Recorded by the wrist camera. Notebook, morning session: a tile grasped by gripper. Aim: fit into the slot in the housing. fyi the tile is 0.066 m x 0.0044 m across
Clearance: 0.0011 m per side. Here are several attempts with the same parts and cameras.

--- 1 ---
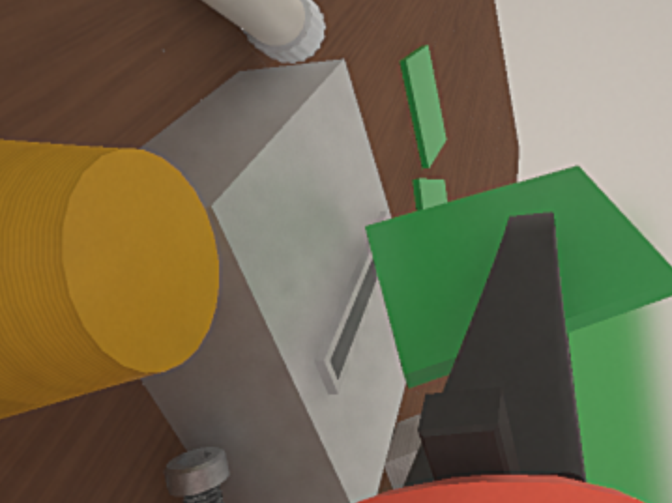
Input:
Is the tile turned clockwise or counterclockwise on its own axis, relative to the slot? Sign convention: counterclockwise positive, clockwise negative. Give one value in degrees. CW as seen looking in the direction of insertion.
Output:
+3
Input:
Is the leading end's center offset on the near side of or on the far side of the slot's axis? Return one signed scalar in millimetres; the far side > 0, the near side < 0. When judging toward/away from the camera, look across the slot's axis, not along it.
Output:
-20.4
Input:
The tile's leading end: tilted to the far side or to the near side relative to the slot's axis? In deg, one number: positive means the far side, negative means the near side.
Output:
-16
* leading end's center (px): (383,295)
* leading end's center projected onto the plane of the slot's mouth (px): (339,300)

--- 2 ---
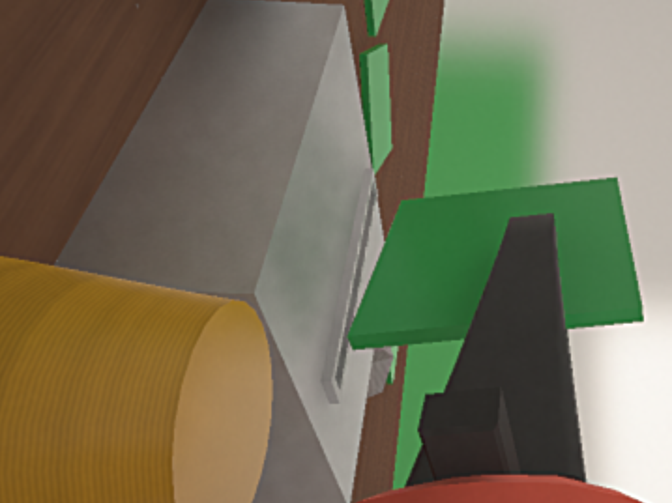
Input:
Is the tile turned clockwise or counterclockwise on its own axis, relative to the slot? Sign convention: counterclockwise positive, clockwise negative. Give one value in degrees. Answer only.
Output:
-17
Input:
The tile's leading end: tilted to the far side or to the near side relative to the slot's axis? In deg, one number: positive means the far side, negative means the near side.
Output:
+9
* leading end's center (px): (380,264)
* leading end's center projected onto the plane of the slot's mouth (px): (358,263)

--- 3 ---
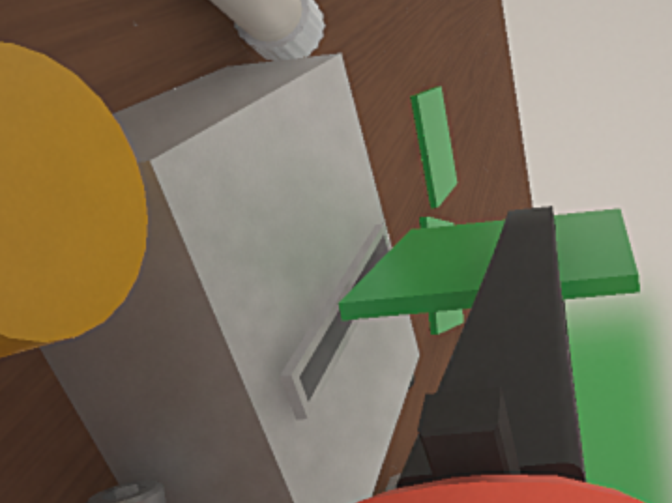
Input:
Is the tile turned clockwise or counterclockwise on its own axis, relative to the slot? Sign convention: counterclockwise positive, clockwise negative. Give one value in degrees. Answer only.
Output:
-10
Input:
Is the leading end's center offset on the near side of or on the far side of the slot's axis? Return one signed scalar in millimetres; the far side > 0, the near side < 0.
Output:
+16.9
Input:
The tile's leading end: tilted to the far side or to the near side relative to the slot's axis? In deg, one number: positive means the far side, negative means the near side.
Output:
0
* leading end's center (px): (381,267)
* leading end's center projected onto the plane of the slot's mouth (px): (373,268)

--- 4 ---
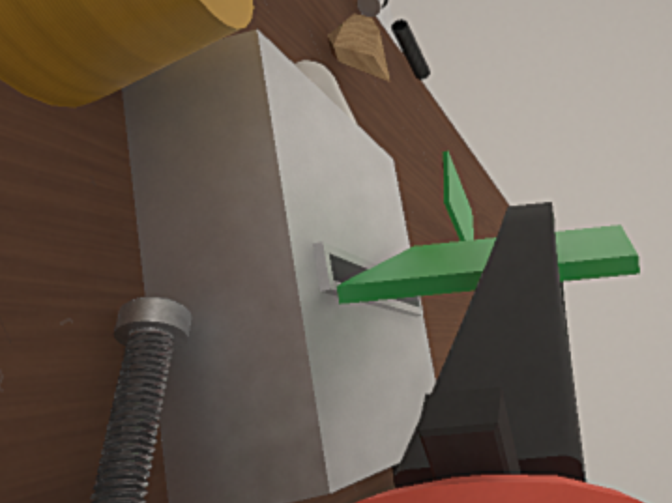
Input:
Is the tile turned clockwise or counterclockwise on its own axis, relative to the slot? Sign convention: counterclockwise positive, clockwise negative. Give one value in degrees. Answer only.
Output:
+19
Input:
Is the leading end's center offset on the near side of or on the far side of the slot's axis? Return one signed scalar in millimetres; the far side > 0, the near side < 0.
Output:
-2.1
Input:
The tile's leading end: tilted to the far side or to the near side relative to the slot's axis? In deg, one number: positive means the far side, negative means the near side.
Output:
+1
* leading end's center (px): (382,270)
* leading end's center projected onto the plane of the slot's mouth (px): (376,271)

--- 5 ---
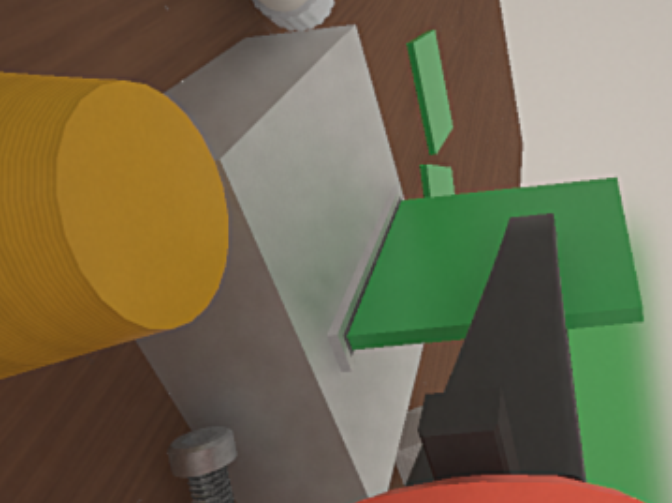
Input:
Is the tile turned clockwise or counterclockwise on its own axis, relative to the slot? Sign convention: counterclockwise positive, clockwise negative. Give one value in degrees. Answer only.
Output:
0
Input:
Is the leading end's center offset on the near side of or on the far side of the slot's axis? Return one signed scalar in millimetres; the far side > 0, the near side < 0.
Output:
0.0
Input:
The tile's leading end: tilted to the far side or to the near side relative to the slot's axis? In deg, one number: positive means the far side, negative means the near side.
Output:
0
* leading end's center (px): (380,264)
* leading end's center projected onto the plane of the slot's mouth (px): (379,264)
